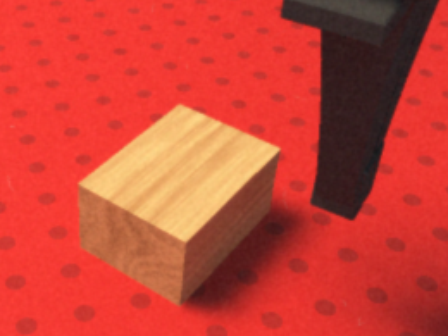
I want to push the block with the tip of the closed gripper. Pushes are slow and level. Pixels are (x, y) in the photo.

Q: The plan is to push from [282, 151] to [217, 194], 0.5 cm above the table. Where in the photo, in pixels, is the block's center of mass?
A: [179, 198]

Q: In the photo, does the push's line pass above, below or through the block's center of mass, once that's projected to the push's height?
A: Through it

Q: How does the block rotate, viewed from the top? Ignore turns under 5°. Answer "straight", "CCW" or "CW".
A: straight
